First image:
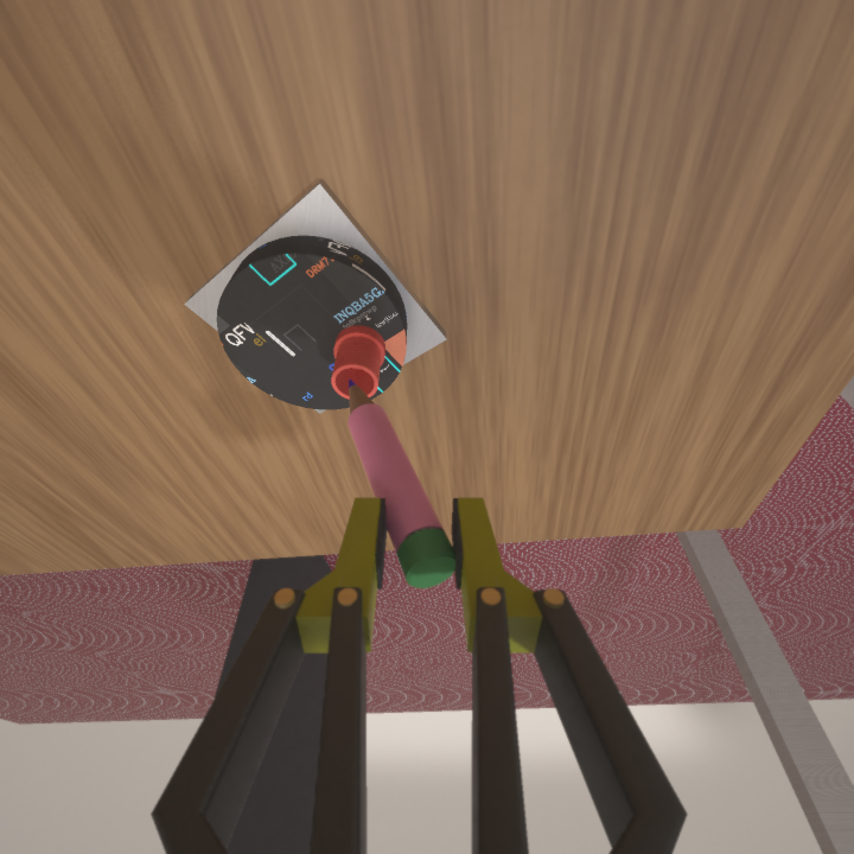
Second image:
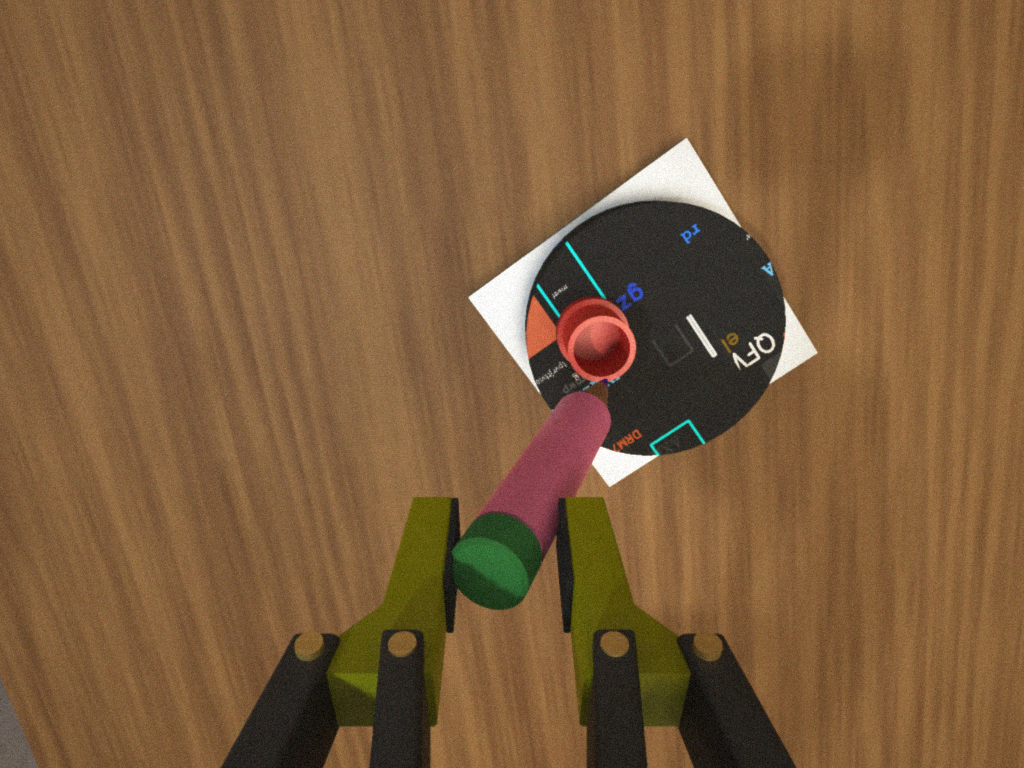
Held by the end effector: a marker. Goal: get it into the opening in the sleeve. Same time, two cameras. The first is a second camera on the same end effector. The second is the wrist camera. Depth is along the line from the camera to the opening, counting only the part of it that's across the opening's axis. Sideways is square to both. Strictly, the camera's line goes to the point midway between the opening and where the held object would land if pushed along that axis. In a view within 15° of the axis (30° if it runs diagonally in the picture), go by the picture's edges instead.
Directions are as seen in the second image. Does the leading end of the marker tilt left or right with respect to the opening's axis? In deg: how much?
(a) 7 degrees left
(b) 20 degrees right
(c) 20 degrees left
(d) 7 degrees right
b
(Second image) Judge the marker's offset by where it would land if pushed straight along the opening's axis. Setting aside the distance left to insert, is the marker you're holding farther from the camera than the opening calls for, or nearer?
Farther
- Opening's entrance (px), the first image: (354, 383)
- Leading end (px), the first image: (350, 380)
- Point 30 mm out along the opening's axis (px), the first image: (348, 426)
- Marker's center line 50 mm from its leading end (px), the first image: (380, 449)
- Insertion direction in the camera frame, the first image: [0.00, -0.71, 0.70]
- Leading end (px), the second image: (605, 380)
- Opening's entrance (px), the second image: (601, 349)
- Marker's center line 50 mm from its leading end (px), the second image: (565, 447)
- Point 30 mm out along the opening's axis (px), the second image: (615, 372)
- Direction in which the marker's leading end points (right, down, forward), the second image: [0.34, -0.36, 0.87]
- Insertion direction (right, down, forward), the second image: [0.00, -0.28, 0.96]
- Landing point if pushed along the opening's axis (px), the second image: (602, 373)
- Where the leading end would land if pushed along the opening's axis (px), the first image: (352, 369)
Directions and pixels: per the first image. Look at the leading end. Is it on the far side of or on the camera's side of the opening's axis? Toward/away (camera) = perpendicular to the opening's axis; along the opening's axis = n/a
Camera's side
